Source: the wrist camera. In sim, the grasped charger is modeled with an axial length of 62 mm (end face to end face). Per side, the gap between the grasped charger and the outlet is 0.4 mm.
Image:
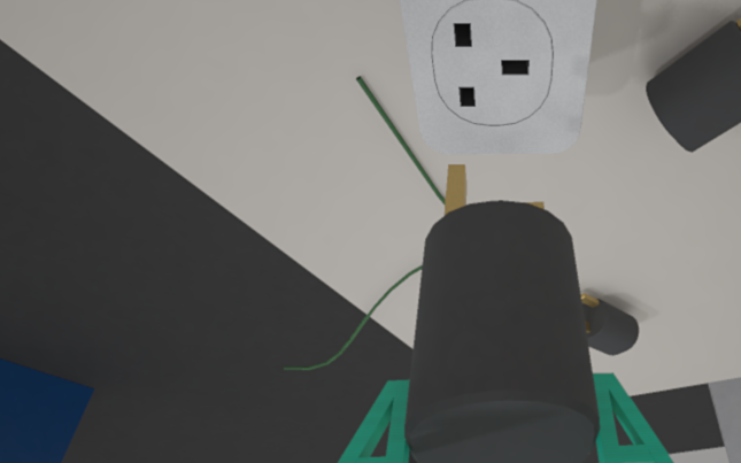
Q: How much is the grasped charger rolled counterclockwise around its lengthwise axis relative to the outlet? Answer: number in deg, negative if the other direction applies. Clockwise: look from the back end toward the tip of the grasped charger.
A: 0
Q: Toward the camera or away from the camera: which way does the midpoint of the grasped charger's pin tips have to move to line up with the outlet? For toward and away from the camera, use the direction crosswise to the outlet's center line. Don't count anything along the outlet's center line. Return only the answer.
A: toward
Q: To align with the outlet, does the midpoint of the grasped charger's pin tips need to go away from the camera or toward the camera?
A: toward
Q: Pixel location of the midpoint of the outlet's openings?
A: (493, 67)
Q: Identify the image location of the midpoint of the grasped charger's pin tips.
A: (498, 206)
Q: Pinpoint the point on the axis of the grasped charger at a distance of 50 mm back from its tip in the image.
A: (502, 385)
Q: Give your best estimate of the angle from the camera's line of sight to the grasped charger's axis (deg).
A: 43°
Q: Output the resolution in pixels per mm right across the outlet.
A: 2.9
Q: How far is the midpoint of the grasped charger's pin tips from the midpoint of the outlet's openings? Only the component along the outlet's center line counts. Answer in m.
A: 0.0675 m
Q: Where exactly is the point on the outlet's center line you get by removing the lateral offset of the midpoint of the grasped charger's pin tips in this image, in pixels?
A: (495, 201)
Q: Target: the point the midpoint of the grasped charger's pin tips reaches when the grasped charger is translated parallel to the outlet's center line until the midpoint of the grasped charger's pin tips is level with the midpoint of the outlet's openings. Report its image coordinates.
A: (495, 73)
